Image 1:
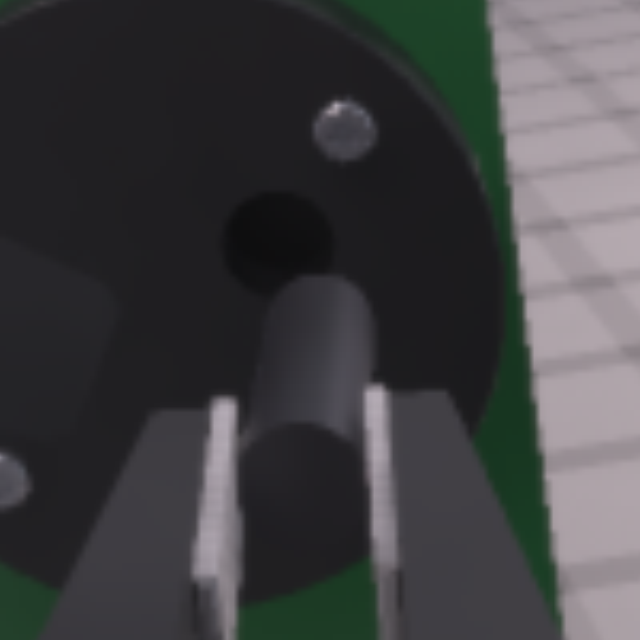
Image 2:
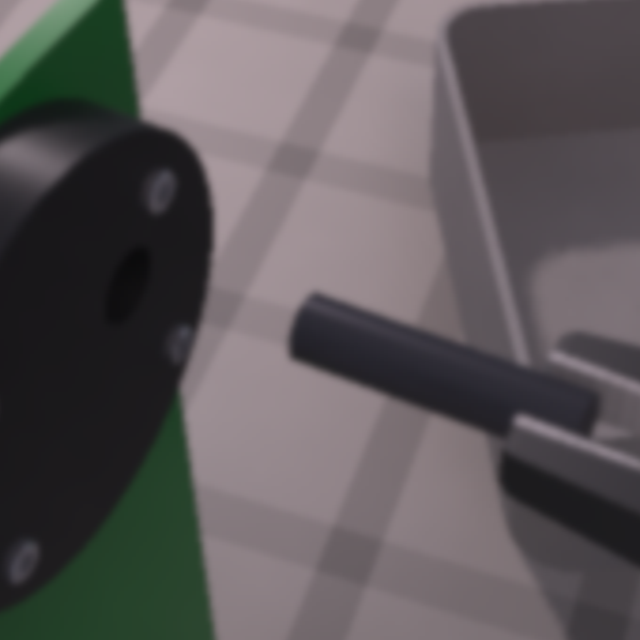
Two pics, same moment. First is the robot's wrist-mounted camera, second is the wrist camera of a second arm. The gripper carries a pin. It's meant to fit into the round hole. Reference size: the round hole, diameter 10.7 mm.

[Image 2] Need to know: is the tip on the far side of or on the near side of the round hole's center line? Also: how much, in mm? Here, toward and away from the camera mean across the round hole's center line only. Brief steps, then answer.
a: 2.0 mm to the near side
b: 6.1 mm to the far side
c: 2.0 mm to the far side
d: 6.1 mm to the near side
Image 2: tip at (305, 326), round hole at (128, 285)
Image 1: tip at (320, 325), round hole at (278, 245)
Let g be the gap along the axis, d the offset away from image 2's camera, and s the offset downward in image 2
s ≈ -3.5 mm
In image 2 it looks 21.8 mm out along the axis: 0.91 g + 0.42 d = 21.8
In image 1 it looks 3.9 mm across the axis (right is positive): 0.71 d - 0.71 s = 3.9
Solving: g = 23.0 mm, d = 2.0 mm
=> c
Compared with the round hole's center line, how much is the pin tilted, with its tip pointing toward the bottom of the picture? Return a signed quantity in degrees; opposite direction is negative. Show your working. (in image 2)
Tip at (305, 326)
30 mm back along its center line: (533, 409)
If it were straight, that would be at (534, 417)
The difference has a component of 6.4 px toward the top of the picture
At about 8.71 px/mm, that's 6.4 / 8.71 = 0.7 mm
Its rear end leans asin(0.7 / 30) = 1° that way, so its tip points toward the bottom of the picture
=> +1
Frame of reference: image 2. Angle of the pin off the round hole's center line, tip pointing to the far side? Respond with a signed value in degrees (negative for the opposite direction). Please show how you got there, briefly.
If it were straight, the pin would be seen about 72° from end-on
It's seen about 67° from end-on
Its rear end leans 72 - 67 = 5° to the near side, so its tip points to the far side
=> +5
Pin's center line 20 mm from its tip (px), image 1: (311, 404)
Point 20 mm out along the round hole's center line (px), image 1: (274, 321)
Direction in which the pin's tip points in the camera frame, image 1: [0.09, -0.13, 0.99]
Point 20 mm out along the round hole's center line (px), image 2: (267, 342)
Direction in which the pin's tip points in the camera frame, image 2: [-0.88, -0.28, 0.39]
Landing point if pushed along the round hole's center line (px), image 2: (145, 262)
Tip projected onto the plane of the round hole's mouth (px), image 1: (319, 236)
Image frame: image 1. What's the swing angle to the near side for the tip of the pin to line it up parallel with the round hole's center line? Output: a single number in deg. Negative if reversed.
+4
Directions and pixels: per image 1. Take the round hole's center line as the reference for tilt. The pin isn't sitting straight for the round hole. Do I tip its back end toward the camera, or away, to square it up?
Away
